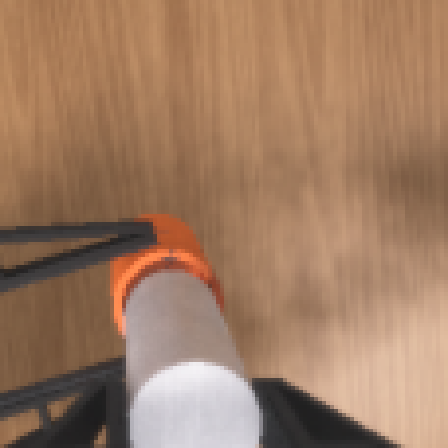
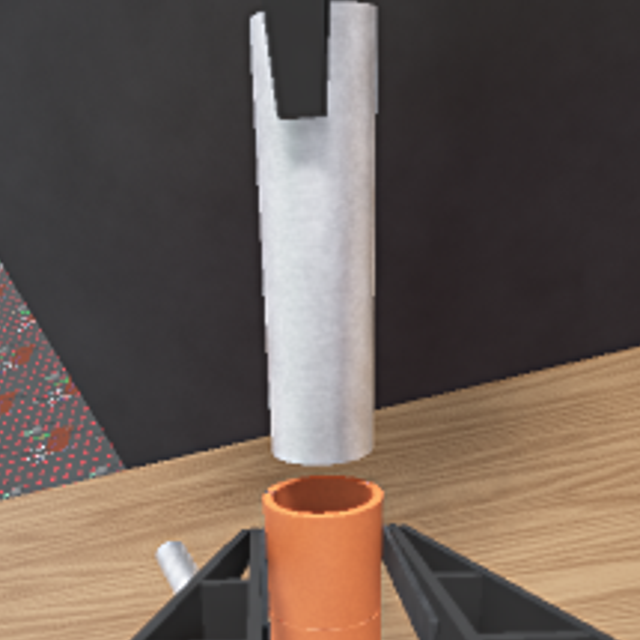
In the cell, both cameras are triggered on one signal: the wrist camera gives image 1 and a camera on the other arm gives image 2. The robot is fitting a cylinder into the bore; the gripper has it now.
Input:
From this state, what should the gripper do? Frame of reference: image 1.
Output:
It's lined up and straight, so slide it straight in.
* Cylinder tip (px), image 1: (171, 316)
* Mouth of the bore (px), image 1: (168, 305)
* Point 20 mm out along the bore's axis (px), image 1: (175, 332)
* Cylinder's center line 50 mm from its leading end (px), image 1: (190, 405)
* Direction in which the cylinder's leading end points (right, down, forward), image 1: [-0.01, -0.35, 0.94]
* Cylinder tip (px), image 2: (322, 448)
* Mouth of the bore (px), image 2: (322, 494)
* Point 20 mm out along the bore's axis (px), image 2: (319, 375)
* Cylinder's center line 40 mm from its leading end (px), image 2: (316, 175)
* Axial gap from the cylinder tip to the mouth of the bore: 8.1 mm
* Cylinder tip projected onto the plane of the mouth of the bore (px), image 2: (323, 494)
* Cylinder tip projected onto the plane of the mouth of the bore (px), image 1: (168, 306)

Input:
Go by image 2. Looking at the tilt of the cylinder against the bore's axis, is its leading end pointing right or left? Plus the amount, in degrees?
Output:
0°
